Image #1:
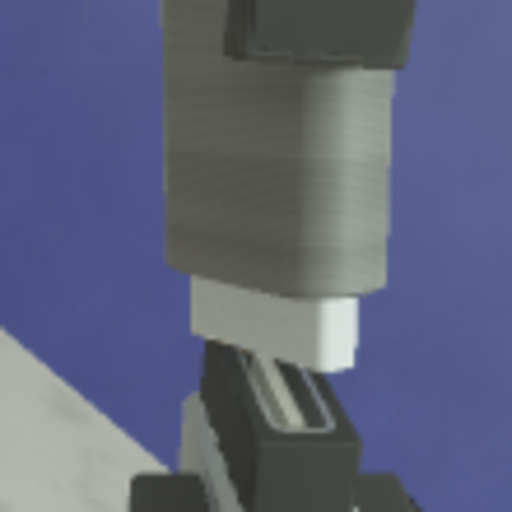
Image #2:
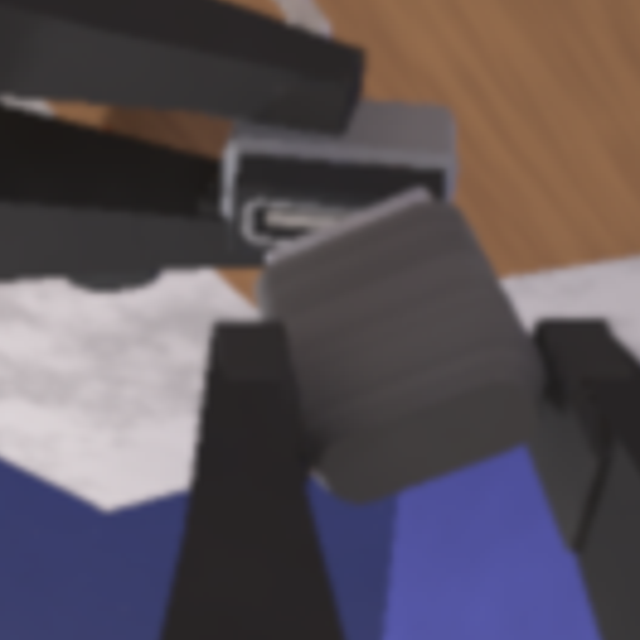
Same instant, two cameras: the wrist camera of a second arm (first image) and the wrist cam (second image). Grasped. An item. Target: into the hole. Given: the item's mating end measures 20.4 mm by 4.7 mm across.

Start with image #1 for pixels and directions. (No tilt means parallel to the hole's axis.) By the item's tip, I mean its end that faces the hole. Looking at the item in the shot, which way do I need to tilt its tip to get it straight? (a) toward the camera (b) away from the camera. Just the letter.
b
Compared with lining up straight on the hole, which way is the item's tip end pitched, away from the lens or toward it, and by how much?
Toward the lens, 10.4°
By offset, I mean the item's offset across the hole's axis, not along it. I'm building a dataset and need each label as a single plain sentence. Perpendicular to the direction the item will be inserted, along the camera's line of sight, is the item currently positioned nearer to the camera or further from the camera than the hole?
It is positioned further from the camera.
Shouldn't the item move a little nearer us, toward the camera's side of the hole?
Yes
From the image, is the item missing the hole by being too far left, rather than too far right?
Yes
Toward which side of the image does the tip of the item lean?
Right
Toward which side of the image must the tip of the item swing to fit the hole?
Left
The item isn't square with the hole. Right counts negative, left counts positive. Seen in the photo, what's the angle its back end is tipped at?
6.4°
